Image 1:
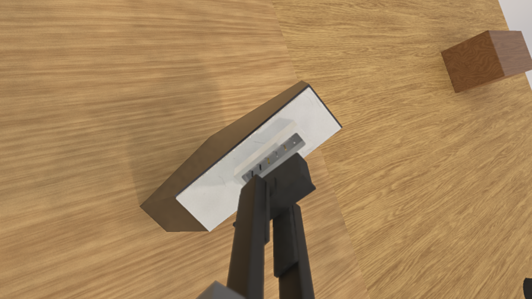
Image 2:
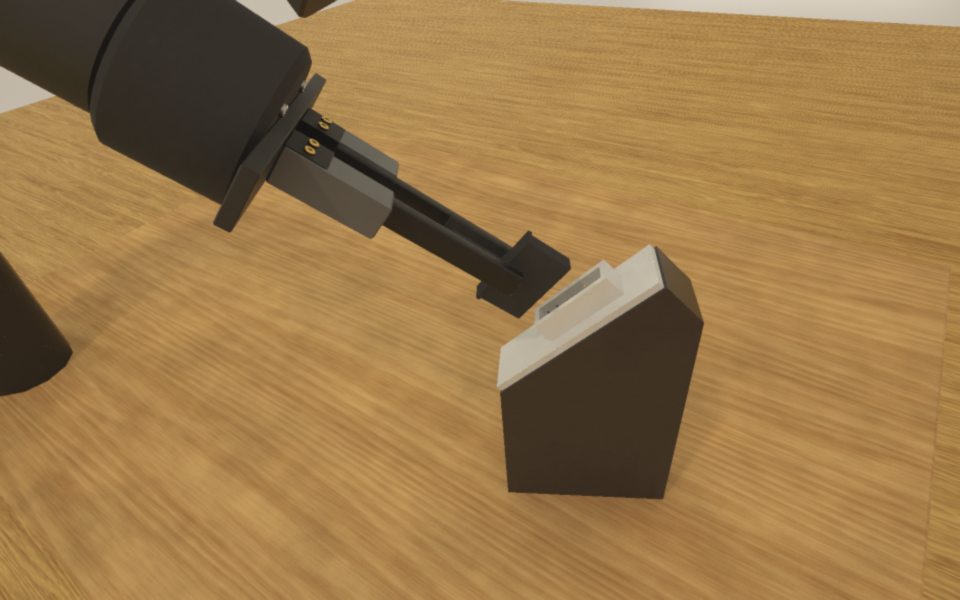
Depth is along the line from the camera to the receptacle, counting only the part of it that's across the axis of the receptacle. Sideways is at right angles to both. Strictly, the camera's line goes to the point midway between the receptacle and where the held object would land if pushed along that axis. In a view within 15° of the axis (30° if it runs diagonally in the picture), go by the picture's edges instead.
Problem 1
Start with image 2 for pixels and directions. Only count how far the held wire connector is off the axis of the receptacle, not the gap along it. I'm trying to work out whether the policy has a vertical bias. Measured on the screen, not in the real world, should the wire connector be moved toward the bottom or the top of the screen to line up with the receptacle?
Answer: Top
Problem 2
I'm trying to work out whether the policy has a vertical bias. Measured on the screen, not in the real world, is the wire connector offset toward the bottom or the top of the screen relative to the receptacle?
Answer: Bottom
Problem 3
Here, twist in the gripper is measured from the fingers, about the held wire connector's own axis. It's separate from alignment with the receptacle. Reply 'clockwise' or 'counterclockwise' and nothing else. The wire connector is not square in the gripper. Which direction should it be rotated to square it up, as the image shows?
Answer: counterclockwise
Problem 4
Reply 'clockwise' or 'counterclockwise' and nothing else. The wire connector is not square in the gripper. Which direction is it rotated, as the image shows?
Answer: clockwise
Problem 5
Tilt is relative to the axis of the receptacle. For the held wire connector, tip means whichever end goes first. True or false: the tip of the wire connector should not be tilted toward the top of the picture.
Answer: True
